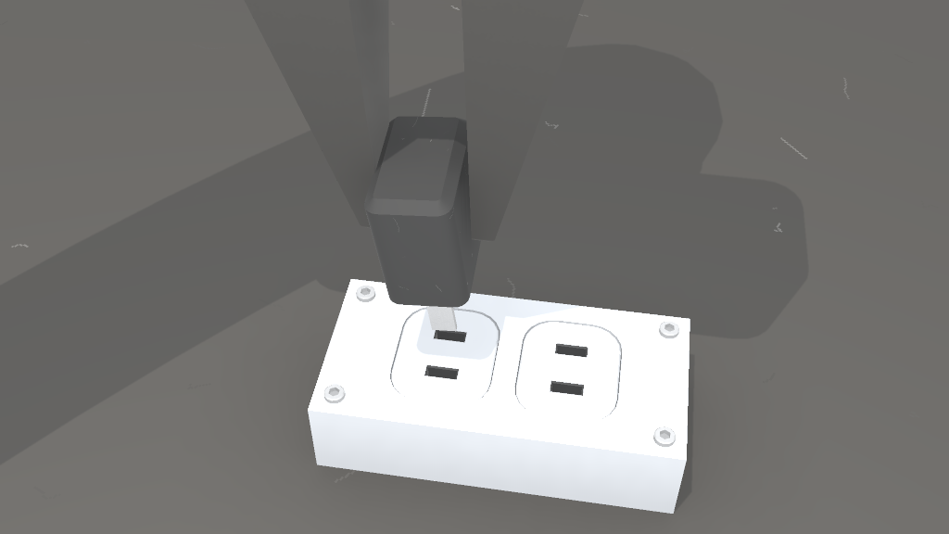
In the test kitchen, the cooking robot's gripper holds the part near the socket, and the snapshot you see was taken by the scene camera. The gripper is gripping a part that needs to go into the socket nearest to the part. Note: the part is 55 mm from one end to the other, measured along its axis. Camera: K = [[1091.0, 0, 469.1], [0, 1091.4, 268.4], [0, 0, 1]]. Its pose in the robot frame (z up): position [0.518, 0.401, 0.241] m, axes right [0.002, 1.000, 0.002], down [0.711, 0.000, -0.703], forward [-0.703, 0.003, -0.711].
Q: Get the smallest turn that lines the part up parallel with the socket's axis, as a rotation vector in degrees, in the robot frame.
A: [-7, -5, 0]

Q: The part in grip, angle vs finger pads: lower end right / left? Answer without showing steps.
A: right

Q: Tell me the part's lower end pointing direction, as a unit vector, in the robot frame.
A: [-0.08, 0.11, -0.99]

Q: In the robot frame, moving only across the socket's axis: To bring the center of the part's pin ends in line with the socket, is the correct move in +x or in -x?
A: +x

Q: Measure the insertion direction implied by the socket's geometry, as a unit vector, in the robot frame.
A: [0.00, 0.00, -1.00]

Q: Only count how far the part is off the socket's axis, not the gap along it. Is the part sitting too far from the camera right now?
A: Yes

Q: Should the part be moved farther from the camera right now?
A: No

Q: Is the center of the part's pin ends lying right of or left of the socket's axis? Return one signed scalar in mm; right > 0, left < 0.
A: 1.0

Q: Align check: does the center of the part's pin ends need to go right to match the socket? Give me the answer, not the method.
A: no

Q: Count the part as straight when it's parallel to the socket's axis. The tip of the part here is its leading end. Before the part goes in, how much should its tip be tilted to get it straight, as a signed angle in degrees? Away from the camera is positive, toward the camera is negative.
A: -4°

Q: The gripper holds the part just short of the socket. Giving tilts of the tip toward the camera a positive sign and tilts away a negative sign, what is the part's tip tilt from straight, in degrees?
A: -4°

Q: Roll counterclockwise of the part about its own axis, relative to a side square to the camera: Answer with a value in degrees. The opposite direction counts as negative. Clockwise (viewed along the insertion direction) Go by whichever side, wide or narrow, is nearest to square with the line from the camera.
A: -19

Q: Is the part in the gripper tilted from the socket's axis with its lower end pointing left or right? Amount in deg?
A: 7° right
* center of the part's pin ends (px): [448, 309]
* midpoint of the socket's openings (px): [446, 353]
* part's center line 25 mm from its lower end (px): [435, 245]
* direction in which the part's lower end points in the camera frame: [0.11, 0.64, 0.76]
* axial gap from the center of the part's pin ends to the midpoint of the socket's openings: 9.9 mm
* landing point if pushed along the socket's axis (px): [449, 334]
